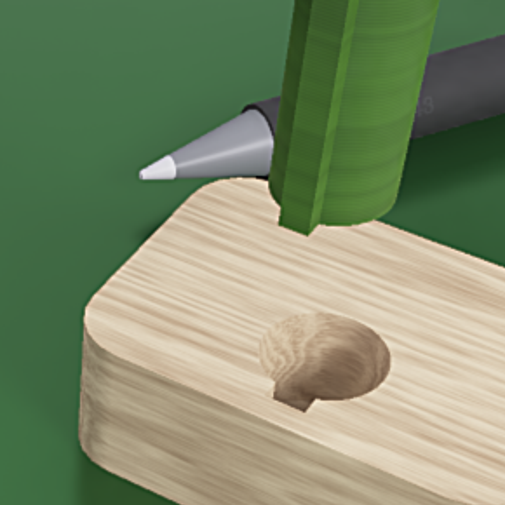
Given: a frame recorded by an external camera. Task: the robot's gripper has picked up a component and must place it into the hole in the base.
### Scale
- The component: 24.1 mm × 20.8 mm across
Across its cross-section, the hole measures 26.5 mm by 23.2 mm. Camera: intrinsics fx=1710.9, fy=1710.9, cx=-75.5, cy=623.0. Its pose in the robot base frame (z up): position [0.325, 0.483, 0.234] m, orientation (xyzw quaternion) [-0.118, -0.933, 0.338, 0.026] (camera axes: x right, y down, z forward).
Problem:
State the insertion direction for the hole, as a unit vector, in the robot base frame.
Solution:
[0.00, 0.00, -1.00]

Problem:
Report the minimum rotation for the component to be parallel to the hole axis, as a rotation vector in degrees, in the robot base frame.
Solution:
[0, 0, 0]
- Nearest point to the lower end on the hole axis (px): x=354, y=201
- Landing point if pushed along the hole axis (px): x=304, y=341
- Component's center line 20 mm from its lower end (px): x=351, y=79
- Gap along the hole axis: 33 mm
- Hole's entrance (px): x=324, y=355

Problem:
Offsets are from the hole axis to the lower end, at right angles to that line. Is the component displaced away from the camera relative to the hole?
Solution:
Yes

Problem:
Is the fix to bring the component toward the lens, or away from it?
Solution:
Toward the lens, 3 mm.
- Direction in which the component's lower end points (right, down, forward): [0.03, 0.64, 0.77]

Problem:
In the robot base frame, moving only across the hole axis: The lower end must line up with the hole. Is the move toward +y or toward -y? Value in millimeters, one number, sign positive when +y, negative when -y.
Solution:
4
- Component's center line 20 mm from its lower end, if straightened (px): x=351, y=79
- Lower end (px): x=332, y=187
